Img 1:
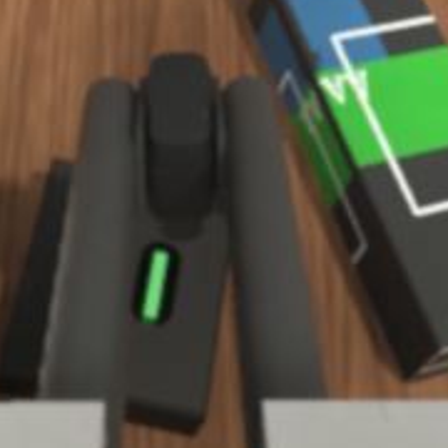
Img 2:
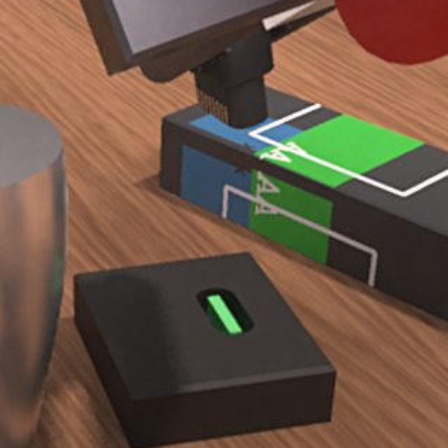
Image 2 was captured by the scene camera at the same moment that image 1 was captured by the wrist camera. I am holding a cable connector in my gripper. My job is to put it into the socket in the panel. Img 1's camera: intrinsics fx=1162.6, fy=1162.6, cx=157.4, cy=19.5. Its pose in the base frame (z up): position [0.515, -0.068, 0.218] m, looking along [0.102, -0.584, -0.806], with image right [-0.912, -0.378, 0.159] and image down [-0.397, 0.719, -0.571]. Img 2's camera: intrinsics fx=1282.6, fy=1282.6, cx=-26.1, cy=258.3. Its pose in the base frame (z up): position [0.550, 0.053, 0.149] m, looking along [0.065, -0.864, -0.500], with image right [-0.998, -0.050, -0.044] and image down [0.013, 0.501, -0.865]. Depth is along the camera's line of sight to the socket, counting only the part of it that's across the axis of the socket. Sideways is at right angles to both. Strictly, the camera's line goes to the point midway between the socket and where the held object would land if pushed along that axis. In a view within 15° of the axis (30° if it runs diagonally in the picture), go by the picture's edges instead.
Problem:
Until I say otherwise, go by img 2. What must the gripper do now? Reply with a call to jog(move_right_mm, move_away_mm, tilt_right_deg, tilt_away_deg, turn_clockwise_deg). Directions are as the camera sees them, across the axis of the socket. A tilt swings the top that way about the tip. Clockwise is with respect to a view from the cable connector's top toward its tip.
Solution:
jog(0.8, 5.0, 10, 4, 10)
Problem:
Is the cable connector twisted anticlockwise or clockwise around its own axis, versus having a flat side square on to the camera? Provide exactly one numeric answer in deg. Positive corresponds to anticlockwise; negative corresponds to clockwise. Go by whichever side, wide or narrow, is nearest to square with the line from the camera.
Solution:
26
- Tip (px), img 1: (180, 194)
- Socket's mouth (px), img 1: (156, 282)
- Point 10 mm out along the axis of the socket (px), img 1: (165, 261)
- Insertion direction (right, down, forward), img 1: [-0.16, 0.57, 0.81]
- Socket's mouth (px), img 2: (224, 310)
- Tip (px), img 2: (232, 110)
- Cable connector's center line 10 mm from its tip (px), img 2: (225, 58)
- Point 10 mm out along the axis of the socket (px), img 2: (227, 266)
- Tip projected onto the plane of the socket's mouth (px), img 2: (219, 323)
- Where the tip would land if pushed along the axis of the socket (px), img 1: (139, 301)
